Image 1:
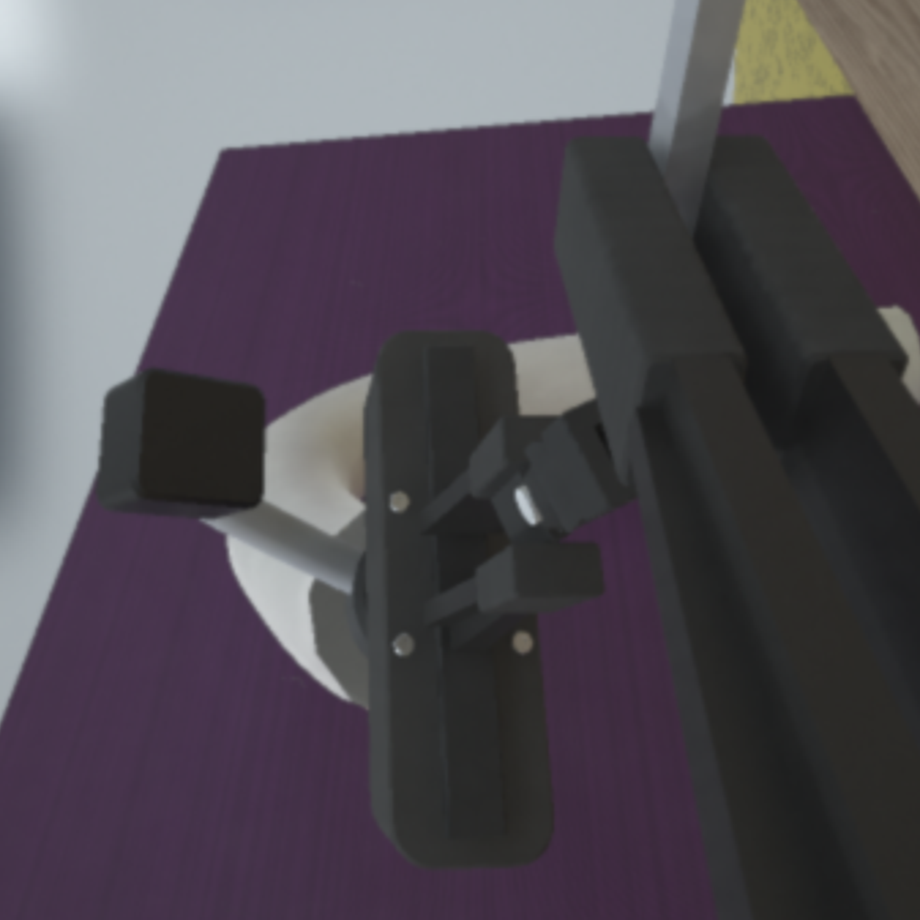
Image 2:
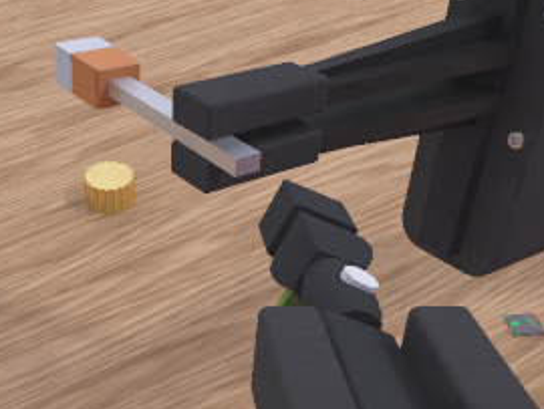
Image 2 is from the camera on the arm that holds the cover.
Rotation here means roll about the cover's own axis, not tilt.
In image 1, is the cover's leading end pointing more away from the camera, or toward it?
toward
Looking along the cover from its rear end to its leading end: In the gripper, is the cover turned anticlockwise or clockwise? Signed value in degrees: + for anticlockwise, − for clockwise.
-23.1
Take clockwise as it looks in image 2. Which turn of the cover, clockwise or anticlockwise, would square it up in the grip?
anticlockwise
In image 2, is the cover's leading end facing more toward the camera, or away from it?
away
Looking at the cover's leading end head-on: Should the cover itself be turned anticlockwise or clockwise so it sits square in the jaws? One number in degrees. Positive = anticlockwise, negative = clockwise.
-23.1
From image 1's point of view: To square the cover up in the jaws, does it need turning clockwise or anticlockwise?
clockwise
